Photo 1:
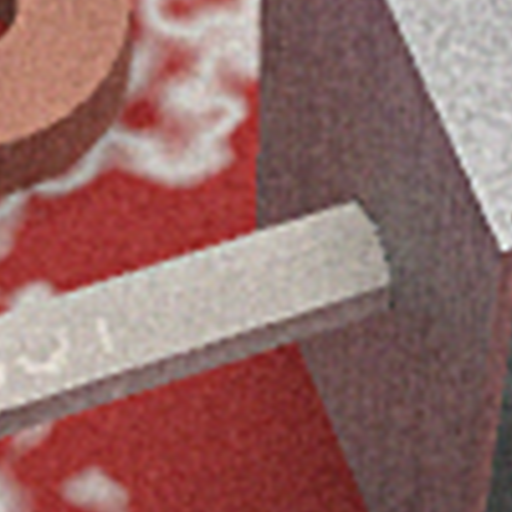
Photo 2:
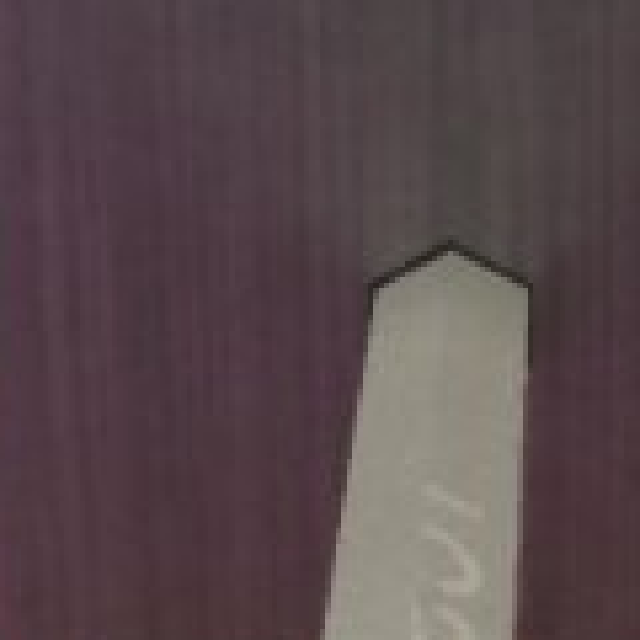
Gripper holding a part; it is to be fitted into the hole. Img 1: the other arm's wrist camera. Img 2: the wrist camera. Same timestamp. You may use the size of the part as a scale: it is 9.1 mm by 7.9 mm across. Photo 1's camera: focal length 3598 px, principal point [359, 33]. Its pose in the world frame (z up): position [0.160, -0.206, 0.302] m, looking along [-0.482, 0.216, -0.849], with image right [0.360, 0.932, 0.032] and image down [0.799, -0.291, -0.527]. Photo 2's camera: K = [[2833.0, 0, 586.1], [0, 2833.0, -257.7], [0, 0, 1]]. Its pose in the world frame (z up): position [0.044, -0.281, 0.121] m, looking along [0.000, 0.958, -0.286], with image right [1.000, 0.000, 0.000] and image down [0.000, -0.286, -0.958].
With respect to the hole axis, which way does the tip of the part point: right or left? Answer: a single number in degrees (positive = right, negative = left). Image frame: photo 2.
0.1
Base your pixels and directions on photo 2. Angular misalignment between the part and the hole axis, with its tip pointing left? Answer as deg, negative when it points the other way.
-0.1
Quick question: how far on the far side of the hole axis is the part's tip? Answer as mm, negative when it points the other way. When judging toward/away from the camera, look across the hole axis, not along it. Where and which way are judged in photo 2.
0
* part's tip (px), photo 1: [372, 255]
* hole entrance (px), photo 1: [374, 252]
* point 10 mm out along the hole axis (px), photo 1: [256, 291]
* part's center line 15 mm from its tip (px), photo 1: [195, 313]
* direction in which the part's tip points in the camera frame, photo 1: [0.93, -0.29, 0.21]
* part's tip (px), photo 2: [452, 329]
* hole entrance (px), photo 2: [450, 326]
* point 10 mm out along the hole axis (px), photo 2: [441, 425]
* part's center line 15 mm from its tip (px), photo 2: [438, 483]
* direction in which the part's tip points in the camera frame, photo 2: [0.00, -0.29, 0.96]
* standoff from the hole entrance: 0 mm
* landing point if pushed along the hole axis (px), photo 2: [453, 328]
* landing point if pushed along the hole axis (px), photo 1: [374, 254]
